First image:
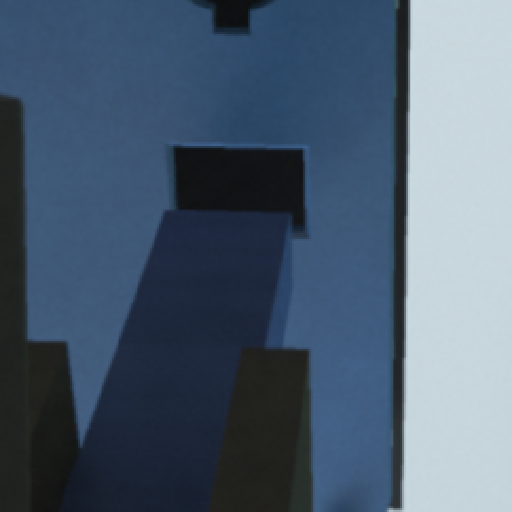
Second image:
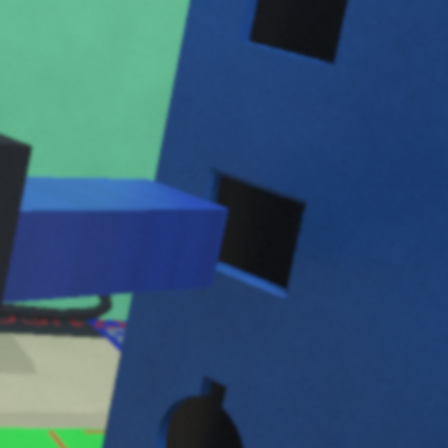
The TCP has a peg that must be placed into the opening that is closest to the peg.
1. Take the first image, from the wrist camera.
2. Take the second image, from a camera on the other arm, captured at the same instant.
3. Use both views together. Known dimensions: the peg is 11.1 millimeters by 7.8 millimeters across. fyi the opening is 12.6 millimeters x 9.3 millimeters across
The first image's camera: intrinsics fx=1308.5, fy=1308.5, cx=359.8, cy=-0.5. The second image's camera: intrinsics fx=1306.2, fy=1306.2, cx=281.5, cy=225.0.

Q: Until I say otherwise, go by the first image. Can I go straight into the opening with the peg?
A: Yes. It's lined up and straight, so guide it straight in.
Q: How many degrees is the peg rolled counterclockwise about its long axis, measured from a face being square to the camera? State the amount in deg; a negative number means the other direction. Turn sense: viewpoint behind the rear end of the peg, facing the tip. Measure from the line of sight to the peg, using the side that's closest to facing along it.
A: 14
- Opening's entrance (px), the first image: (239, 191)
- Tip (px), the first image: (229, 249)
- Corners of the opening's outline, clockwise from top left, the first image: (170, 147), (304, 150), (305, 234), (176, 231)
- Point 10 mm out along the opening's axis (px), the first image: (224, 251)
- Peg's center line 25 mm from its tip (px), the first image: (178, 449)
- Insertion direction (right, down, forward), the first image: [0.05, -0.39, 0.92]
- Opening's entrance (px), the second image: (246, 231)
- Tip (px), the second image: (179, 231)
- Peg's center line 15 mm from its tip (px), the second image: (62, 235)
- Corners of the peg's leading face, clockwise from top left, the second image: (147, 178), (228, 209), (212, 287), (133, 253)
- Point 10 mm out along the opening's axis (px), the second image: (179, 233)
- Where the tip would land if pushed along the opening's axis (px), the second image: (243, 230)
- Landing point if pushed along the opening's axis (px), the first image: (243, 191)
